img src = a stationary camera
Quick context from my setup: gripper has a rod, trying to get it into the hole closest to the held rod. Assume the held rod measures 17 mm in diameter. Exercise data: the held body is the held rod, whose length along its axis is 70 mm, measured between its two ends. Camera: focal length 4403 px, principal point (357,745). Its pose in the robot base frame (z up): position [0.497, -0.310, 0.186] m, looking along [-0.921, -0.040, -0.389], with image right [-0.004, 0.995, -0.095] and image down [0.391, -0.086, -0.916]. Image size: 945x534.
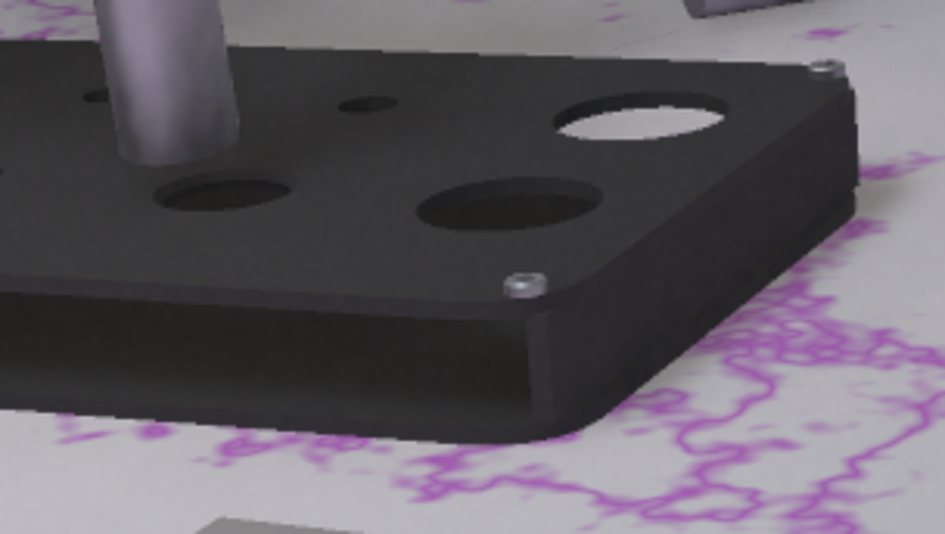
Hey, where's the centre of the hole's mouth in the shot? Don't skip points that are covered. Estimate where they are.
(225,189)
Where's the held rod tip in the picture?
(180,142)
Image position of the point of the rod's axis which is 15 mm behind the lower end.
(162,40)
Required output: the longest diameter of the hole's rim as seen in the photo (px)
130
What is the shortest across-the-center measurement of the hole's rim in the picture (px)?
35
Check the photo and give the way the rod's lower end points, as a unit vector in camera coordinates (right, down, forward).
[0.14, 0.88, 0.46]
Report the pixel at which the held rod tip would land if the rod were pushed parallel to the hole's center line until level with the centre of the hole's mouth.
(186,193)
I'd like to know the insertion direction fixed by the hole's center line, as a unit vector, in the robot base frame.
[0.00, 0.00, -1.00]
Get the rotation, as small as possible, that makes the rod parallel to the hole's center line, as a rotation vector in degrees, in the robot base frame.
[-3, -5, 0]
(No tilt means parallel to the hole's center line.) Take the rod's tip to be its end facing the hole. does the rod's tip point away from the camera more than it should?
yes
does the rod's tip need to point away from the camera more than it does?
no
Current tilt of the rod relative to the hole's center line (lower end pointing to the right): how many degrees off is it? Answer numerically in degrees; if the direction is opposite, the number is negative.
3
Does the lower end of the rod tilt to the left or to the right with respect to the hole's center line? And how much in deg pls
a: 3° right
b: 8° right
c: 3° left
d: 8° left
a
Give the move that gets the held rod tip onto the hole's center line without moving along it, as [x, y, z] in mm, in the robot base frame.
[-0.1, 5.5, 0.0]
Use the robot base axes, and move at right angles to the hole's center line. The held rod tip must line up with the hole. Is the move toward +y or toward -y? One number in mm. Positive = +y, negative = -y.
5.5
